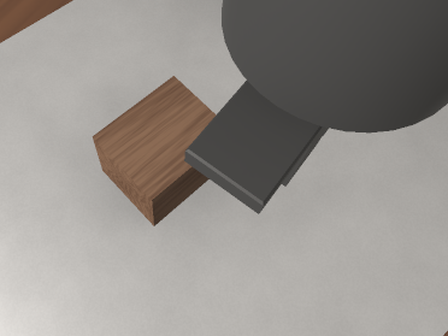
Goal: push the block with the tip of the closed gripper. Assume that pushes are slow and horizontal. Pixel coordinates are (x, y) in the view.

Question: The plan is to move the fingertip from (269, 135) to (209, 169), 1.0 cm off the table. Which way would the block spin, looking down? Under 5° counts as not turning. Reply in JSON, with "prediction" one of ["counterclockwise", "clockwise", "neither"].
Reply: {"prediction": "clockwise"}
